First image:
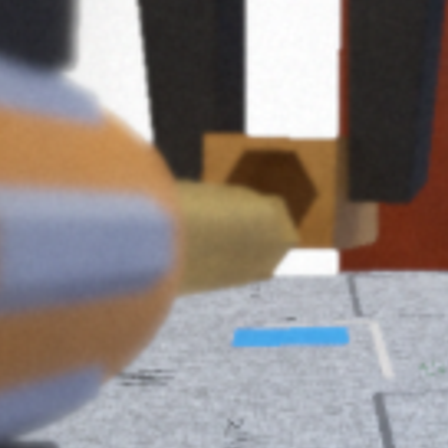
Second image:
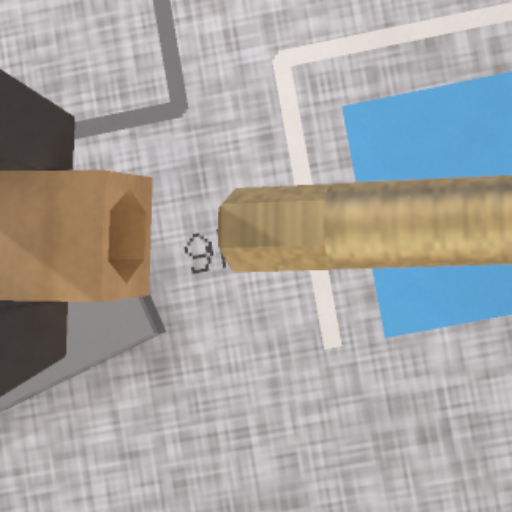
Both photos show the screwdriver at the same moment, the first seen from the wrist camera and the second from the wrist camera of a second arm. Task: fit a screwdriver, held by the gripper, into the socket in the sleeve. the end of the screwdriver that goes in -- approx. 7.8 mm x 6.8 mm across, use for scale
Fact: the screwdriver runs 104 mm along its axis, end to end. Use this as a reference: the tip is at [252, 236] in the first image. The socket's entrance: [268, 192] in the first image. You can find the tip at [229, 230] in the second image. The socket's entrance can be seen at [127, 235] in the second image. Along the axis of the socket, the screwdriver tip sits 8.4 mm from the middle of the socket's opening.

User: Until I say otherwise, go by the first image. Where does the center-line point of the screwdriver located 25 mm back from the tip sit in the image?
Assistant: [189, 238]
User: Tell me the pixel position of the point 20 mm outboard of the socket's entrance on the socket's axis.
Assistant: [213, 196]
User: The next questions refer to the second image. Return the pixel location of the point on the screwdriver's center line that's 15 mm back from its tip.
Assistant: [388, 224]
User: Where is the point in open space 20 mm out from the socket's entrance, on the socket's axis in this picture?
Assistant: [344, 237]
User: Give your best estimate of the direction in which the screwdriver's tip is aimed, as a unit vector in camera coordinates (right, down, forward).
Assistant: [-0.98, 0.05, 0.17]
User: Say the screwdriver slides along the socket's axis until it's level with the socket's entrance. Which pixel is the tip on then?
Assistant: [144, 229]
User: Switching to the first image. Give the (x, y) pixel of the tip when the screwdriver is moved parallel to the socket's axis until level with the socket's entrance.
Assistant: [274, 232]
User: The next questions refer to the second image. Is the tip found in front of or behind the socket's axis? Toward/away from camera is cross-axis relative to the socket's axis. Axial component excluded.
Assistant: Behind
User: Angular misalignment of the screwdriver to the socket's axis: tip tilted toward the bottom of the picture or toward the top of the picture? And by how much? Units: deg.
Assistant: 2° down
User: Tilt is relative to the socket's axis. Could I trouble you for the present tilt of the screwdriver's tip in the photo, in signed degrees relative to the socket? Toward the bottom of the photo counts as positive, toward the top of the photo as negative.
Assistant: +2°
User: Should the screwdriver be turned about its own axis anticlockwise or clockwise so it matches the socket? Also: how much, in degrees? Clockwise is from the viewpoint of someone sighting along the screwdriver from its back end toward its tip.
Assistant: 5° anticlockwise
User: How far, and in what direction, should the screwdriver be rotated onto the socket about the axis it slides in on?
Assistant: 5 degrees counterclockwise
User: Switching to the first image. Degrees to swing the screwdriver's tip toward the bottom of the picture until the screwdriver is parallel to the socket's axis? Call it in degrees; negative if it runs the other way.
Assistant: -2
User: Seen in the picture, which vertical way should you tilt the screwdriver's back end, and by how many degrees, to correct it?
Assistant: Down, 2°
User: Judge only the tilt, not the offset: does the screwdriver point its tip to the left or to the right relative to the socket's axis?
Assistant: Left
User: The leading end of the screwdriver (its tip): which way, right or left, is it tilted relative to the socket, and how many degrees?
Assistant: Left, 2°
